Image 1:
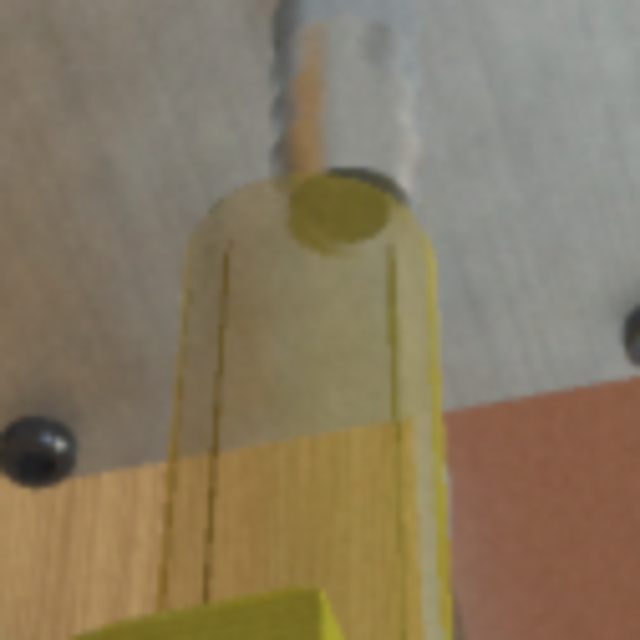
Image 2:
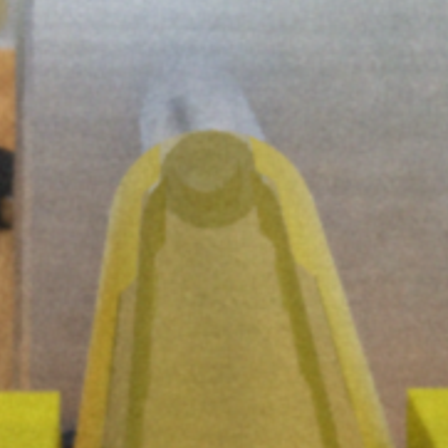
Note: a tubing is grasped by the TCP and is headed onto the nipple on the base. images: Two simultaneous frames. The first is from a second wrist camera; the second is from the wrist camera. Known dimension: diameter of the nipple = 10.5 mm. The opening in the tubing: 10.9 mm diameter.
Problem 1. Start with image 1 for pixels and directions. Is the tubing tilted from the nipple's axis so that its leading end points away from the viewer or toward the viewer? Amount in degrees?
Away, 3°
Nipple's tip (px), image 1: (349, 213)
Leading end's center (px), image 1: (310, 266)
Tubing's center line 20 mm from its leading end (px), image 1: (304, 532)
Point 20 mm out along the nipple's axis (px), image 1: (355, 477)
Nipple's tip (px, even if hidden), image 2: (210, 180)
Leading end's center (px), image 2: (212, 228)
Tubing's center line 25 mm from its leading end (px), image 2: (225, 385)
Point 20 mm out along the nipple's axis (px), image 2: (235, 278)
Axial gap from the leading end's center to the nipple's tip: 0.004 m
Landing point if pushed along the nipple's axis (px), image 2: (208, 211)
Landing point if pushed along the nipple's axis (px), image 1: (309, 220)
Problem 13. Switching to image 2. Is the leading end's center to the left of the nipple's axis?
Yes
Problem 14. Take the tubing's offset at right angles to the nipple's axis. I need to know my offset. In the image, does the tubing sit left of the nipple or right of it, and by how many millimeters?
Left of it, 1 mm
